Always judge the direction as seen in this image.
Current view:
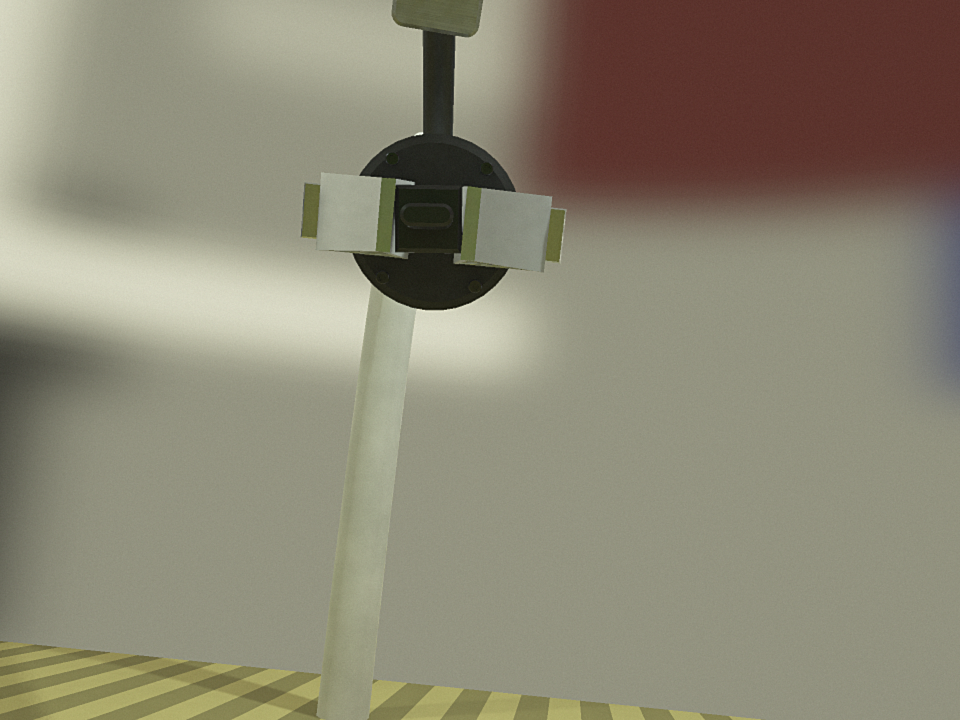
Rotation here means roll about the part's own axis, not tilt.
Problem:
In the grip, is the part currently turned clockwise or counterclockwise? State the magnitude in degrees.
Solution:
counterclockwise, 5°
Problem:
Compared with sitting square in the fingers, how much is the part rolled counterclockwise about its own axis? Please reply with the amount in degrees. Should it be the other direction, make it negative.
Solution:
5
